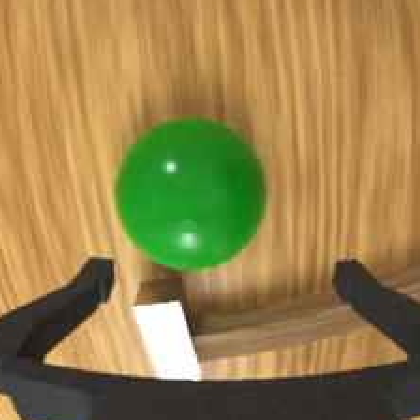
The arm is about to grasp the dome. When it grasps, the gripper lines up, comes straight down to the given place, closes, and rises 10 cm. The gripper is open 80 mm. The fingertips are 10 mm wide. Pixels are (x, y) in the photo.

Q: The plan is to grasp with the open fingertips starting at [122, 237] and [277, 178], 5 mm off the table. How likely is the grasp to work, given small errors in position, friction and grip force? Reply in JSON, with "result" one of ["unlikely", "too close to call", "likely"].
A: {"result": "likely"}
